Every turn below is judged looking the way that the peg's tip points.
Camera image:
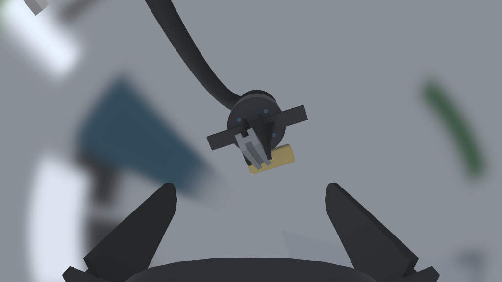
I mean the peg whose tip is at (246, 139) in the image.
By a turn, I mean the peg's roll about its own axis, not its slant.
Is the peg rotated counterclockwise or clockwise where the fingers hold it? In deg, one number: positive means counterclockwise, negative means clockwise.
-8
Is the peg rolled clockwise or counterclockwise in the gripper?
Clockwise
